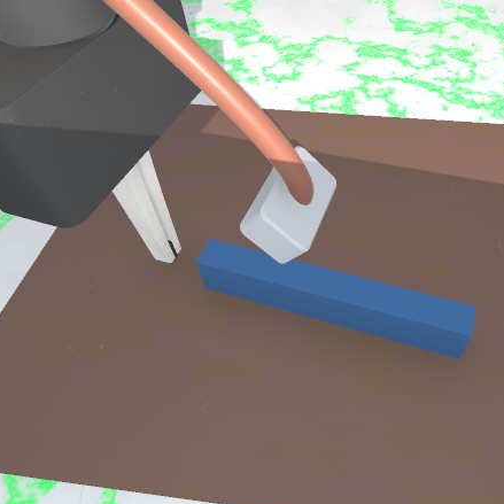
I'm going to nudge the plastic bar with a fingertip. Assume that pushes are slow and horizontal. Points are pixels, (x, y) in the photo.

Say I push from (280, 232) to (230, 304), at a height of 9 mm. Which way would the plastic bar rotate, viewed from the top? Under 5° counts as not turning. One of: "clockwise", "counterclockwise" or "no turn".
counterclockwise
